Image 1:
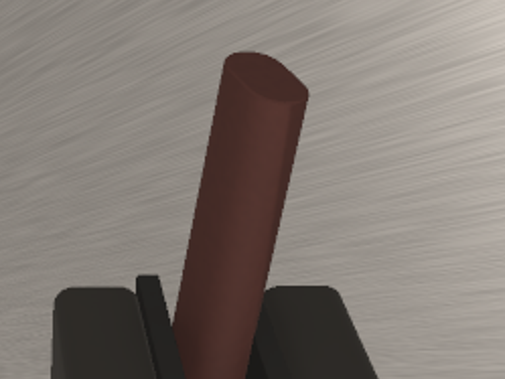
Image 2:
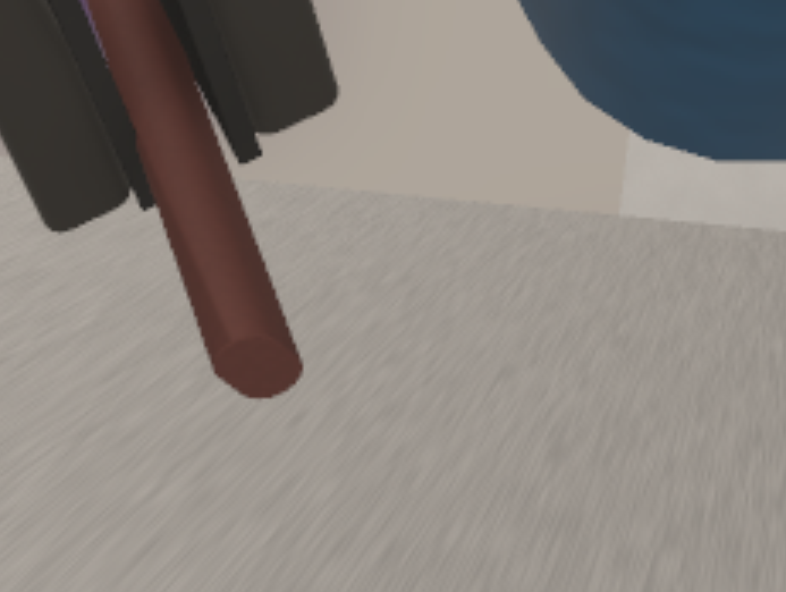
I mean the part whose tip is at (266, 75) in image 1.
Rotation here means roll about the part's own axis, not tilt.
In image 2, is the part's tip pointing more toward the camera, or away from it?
toward

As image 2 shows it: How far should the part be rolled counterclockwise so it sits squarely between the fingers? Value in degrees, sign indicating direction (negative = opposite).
-20
